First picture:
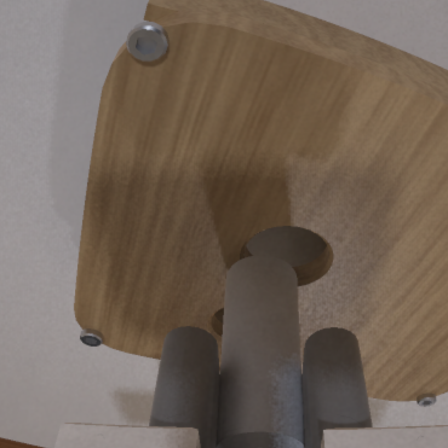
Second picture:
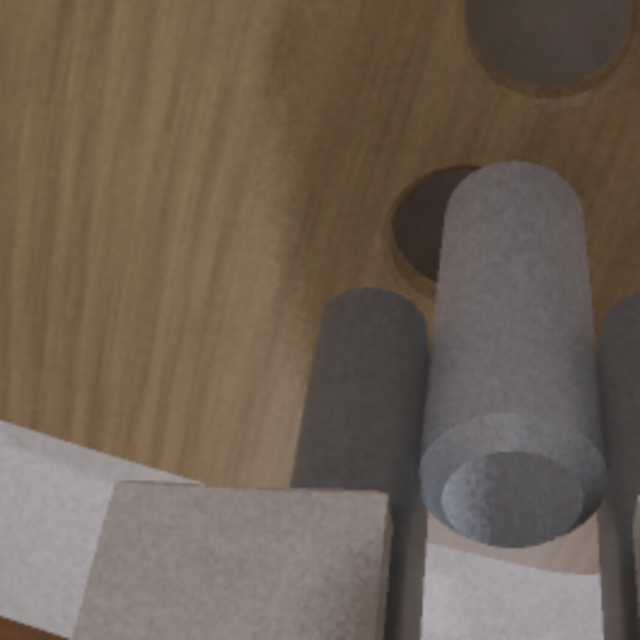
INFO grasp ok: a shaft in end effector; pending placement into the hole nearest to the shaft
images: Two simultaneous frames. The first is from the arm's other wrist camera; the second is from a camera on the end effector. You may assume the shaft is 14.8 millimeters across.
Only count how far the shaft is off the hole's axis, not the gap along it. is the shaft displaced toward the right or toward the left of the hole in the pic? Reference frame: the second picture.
toward the right
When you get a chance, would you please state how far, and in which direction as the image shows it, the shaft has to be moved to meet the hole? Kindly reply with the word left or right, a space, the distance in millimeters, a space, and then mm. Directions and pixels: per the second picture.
left 5.1 mm
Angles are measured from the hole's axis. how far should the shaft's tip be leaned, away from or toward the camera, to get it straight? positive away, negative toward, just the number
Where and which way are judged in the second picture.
+4°
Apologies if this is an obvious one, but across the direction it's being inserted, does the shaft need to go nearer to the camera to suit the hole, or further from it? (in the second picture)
further
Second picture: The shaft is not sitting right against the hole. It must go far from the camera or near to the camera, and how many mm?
Far from the camera, by 4.4 mm.
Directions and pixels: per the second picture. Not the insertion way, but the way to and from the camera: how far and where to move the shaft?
4.4 mm farther from the camera
